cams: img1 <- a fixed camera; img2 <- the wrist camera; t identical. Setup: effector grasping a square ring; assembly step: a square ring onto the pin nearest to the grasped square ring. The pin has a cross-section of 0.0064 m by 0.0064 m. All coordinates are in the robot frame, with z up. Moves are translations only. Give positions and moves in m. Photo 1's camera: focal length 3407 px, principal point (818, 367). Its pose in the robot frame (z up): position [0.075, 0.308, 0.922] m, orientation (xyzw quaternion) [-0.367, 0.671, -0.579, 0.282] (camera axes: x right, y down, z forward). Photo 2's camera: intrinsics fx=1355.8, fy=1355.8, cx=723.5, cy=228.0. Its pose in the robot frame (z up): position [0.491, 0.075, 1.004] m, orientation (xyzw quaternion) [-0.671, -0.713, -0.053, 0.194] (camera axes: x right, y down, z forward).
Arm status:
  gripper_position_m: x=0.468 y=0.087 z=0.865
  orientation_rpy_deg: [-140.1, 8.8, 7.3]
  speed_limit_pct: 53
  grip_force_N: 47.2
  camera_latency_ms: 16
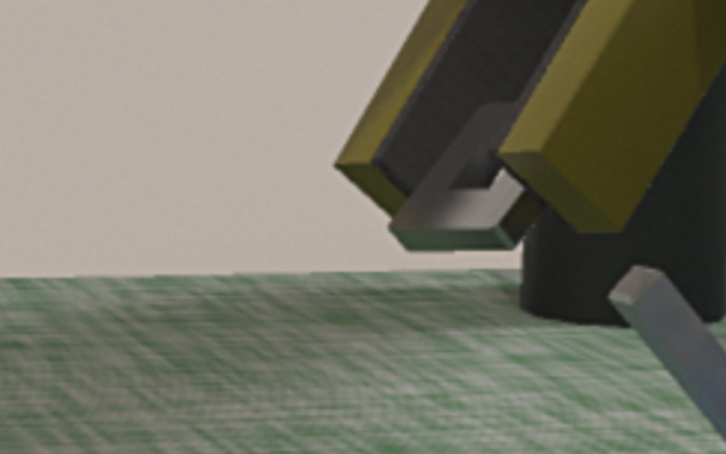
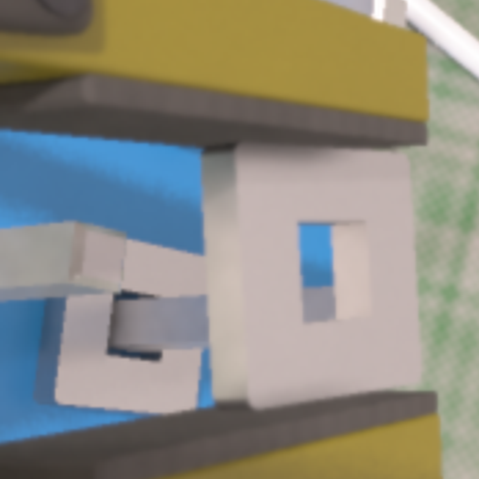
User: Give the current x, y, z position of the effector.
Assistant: x=0.468 y=0.087 z=0.865

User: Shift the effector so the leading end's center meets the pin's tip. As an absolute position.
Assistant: x=0.466 y=0.068 z=0.852
